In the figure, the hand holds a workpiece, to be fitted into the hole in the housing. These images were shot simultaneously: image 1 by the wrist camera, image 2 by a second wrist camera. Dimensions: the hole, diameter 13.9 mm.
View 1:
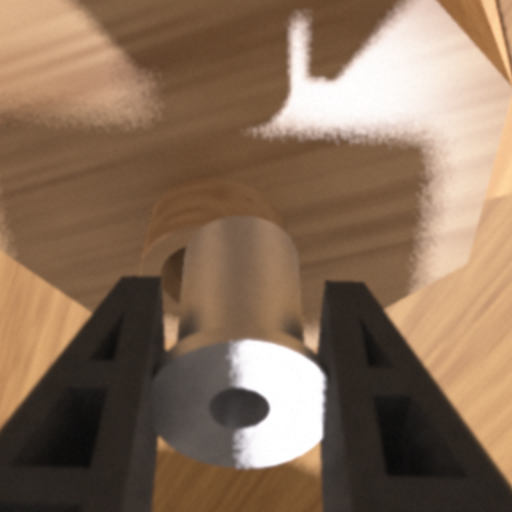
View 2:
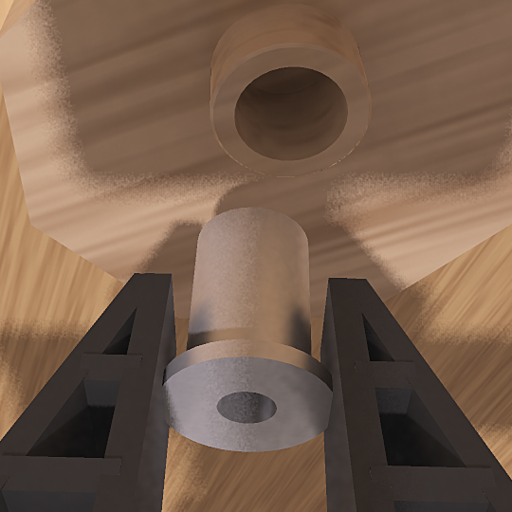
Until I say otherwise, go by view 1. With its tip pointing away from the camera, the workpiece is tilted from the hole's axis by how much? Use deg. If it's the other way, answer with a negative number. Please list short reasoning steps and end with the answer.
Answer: If it were straight, the workpiece would be seen about 44° from end-on
It's seen about 40° from end-on
Its rear end leans 44 - 40 = 4° closer to the camera, so its tip points farther from the camera
So: 4
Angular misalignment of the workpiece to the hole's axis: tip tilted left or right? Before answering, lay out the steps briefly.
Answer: Tip at (241, 261)
20 mm back along its center line: (240, 390)
If it were straight, that would be at (228, 399)
The difference has a component of 10.0 px right
At about 9.92 px/mm, that's 10.0 / 9.92 = 1.0 mm
Its rear end leans asin(1.0 / 20) = 3° that way, so its tip points left
So: Left
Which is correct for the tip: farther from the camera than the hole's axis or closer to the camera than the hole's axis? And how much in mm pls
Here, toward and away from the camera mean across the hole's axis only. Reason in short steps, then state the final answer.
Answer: View 1: tip at (241, 261), hole at (210, 279)
View 2: tip at (252, 246), hole at (291, 115)
Let g be the gap along the axis, d the offset away from view 1's camera, and s the offset to the right in view 1
s ≈ 3.7 mm
In view 1 it looks -2.7 mm out along the axis: 0.72 g + 0.69 d - 0.02 s = -2.7
In view 2 it looks 15.4 mm out along the axis: 0.57 g - 0.8 d - 0.18 s = 15.4
Solving: g = 9.3 mm, d = -13.5 mm
So: 13.5 mm closer
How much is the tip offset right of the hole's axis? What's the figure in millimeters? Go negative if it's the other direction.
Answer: 3.7
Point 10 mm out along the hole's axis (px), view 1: (203, 335)
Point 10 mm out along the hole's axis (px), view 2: (297, 166)
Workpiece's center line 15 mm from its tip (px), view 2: (249, 348)
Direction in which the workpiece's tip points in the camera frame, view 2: [0.03, -0.68, 0.73]
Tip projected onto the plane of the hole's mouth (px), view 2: (250, 197)
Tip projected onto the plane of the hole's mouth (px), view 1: (245, 210)
